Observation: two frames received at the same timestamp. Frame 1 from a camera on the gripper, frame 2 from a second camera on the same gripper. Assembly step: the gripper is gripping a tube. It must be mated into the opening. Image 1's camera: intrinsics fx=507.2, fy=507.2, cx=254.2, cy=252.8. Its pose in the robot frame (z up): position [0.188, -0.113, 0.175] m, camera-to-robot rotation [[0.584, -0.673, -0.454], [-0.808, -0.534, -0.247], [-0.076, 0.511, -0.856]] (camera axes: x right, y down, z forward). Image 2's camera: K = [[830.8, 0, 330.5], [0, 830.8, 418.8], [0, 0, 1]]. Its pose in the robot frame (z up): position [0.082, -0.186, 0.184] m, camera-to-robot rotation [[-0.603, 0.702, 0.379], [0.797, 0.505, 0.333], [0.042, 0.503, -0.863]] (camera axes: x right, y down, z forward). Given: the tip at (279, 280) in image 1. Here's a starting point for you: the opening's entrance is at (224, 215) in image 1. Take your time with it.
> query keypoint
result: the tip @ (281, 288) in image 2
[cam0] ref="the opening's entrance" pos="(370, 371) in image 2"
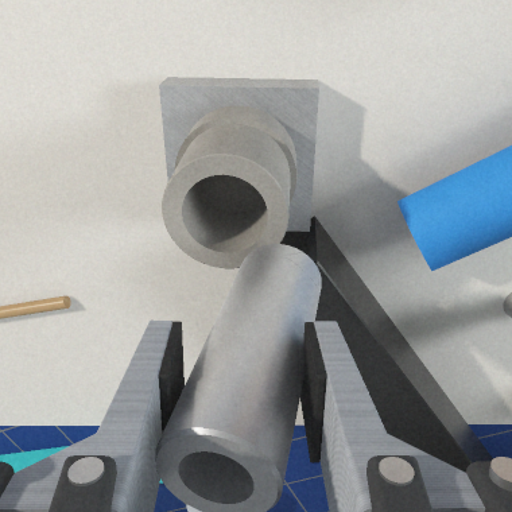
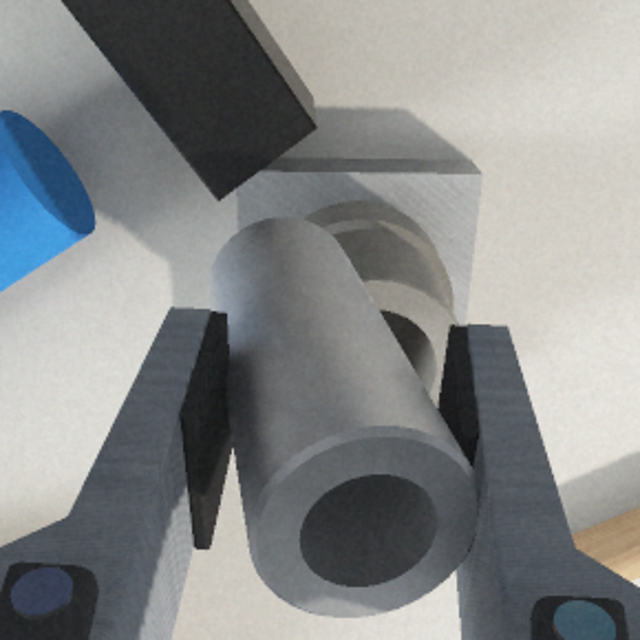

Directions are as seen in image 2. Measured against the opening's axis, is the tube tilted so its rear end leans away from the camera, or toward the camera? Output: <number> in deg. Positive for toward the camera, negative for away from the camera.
-1

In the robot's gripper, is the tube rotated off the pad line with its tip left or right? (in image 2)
Left

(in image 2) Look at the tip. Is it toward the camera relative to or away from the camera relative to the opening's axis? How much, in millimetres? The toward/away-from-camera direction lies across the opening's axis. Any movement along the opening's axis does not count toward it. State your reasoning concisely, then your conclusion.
Image 2: tip at (281, 288), opening at (370, 371)
Image 1: tip at (279, 280), opening at (224, 215)
Let g be the gap along the axis, d the offset away from image 2's camera, and s the offset to the right in image 2
s ≈ -13.7 mm
In image 2 it looks -15.8 mm out along the axis: 0.46 g + 0.88 d + 0.09 s = -15.8
In image 1 it looks 13.2 mm out along the axis: 0.46 g - 0.82 d + 0.33 s = 13.2
Solving: g = 4.7 mm, d = -19.0 mm
Answer: Toward, 19.0 mm

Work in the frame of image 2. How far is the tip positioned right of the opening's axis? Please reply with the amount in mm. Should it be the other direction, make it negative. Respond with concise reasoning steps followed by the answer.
Tip at (281, 288), opening at (370, 371)
Gap along the axis ≈ 4.7 mm
Pushed straight in, it lands at (281, 277)
Its miss has a component of 79.4 px left
Scale that way ≈ 5.81 px/mm
Offset = 79.4 / 5.81 = 13.7 mm
Answer: -13.7

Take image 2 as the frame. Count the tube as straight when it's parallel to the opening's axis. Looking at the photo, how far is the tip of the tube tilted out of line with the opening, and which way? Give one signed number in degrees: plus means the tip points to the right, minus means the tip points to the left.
-8°

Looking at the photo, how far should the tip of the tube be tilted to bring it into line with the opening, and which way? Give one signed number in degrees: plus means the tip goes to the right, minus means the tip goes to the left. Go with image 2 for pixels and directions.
8°
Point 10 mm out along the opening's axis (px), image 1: (219, 232)
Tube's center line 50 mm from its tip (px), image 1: (235, 417)
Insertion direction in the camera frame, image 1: [0.08, -0.51, 0.86]
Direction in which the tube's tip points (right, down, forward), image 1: [0.22, -0.49, 0.84]
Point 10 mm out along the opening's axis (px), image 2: (375, 398)
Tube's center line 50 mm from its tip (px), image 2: (341, 455)
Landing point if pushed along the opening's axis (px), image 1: (280, 271)

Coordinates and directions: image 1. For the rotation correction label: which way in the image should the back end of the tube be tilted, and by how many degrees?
Right, 8°
